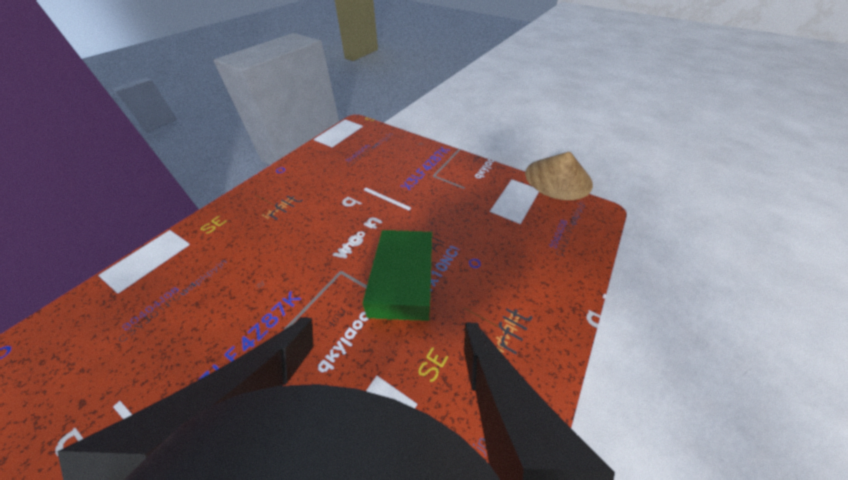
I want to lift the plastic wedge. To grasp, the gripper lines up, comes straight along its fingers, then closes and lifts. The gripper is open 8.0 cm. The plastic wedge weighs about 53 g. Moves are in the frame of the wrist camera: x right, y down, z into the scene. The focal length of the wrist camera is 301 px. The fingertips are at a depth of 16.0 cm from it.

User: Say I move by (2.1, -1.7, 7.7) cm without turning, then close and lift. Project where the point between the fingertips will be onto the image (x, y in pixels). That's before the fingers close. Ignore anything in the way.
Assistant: (426, 282)

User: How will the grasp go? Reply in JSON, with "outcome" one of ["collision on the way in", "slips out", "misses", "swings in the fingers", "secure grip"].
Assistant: {"outcome": "collision on the way in"}
